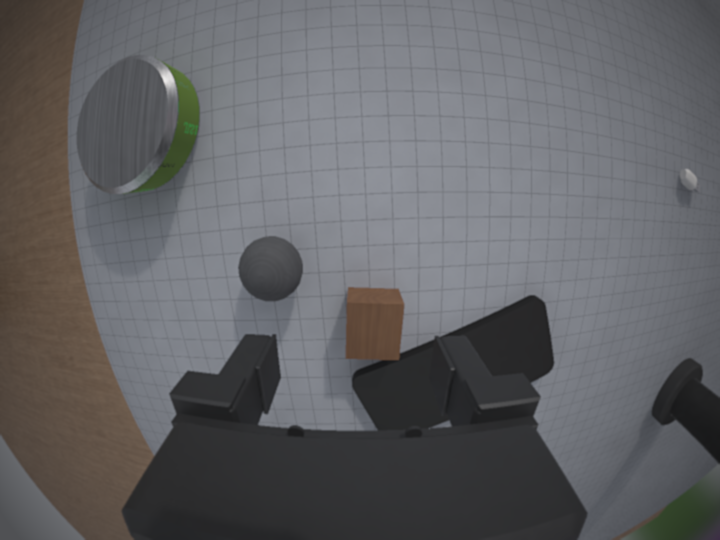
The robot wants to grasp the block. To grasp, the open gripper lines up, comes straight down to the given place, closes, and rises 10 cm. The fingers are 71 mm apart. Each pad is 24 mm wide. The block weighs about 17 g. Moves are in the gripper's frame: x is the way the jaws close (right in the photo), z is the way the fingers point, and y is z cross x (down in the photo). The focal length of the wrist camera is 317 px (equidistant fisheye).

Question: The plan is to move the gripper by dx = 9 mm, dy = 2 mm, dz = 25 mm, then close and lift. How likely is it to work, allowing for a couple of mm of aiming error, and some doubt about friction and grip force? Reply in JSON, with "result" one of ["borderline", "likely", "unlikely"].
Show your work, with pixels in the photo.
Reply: Open fingertips: (305, 336) and (437, 337)
Their height above the table: 34 mm
Way in: clear.
Between the pads: nothing. They close 8 mm short of it.
Answer: {"result": "unlikely"}

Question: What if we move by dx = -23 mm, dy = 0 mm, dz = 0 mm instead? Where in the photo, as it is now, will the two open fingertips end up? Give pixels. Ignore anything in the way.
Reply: (232, 353) and (381, 358)

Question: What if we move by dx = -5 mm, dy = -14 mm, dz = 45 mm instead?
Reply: (286, 295) and (409, 296)
